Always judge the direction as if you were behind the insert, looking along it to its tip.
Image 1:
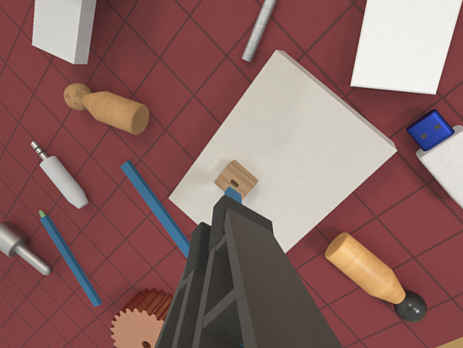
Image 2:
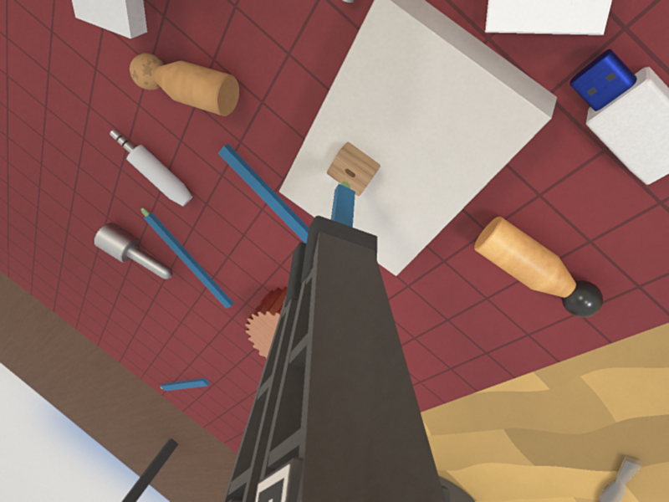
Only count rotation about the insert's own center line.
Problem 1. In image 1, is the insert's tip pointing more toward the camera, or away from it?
away
